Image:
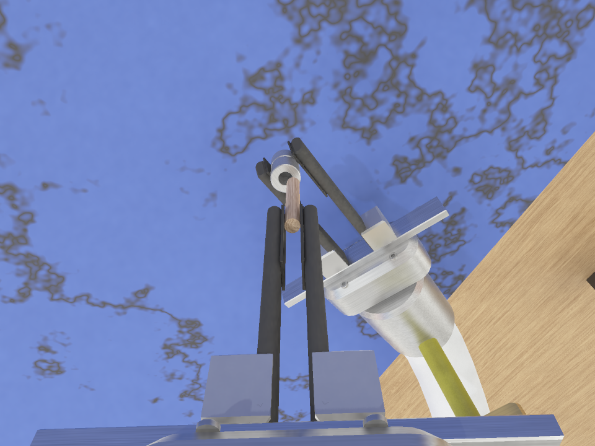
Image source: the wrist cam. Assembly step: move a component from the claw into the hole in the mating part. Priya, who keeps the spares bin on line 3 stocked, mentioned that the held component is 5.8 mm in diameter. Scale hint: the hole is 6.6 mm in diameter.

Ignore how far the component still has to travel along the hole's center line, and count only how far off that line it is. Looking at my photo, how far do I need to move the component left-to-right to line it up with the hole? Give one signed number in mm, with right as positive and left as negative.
-3.3 mm

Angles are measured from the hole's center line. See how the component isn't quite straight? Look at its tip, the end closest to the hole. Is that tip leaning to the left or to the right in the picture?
Right

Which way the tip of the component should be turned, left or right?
It should be turned to the left.

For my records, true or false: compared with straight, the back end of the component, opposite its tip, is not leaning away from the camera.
True

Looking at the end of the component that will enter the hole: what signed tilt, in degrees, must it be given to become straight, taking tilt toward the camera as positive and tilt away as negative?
3°
